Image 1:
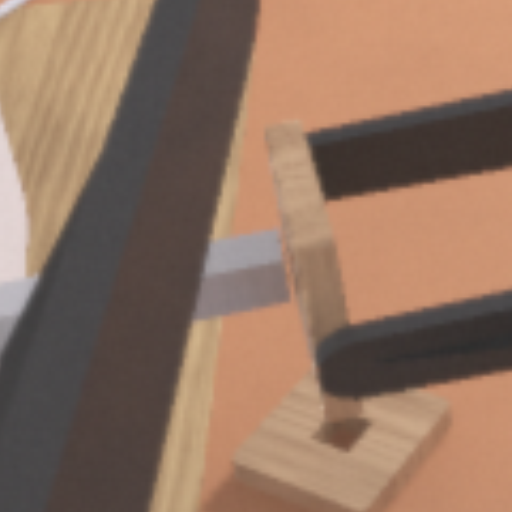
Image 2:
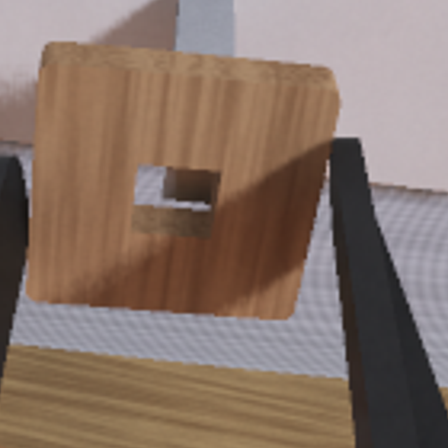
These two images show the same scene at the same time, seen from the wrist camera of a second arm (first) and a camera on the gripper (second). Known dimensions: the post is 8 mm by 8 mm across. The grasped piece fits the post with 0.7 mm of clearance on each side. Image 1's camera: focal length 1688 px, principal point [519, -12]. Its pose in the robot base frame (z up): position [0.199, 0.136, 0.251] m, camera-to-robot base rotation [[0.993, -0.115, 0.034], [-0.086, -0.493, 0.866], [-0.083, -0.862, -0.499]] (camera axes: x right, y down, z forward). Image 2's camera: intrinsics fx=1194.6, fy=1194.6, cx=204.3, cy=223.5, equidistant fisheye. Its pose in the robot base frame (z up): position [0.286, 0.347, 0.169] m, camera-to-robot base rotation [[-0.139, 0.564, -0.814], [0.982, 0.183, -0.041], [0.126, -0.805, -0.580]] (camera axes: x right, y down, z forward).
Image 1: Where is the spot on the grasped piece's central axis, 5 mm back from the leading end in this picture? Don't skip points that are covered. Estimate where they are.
[326, 264]

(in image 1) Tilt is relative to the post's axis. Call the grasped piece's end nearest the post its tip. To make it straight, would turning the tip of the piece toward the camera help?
No

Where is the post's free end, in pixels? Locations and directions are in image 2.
[198, 175]

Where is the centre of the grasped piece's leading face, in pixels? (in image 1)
[294, 272]

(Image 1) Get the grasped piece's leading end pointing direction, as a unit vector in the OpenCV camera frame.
[-0.96, 0.20, -0.19]

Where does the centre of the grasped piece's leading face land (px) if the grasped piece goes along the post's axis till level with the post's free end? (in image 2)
[174, 168]

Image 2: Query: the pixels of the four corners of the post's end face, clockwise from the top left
[168, 143], [236, 150], [226, 206], [161, 199]

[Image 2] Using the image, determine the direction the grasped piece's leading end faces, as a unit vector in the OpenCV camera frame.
[-0.04, -0.59, 0.81]

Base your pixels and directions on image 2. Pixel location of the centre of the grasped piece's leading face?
[174, 174]

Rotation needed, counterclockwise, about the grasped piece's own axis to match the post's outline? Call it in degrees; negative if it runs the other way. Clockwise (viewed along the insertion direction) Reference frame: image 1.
0

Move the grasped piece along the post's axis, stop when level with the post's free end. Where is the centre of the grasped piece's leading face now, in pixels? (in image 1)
[285, 273]

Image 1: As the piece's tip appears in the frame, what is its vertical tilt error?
Tip tilted down

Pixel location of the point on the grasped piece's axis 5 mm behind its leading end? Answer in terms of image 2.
[175, 198]

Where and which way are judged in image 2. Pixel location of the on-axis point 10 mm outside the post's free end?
[196, 224]

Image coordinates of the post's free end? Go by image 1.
[284, 265]

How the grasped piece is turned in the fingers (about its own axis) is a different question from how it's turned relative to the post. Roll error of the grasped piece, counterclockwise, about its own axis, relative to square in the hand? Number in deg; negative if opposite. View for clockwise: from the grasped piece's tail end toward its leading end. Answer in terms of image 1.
-11

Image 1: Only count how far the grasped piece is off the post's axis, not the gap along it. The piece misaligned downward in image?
Yes

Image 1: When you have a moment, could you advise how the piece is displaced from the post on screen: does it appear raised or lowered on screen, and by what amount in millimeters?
Lowered, 1 mm

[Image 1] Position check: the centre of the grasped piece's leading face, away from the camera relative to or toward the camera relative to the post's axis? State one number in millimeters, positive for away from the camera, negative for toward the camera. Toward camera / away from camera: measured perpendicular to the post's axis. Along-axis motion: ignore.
-3
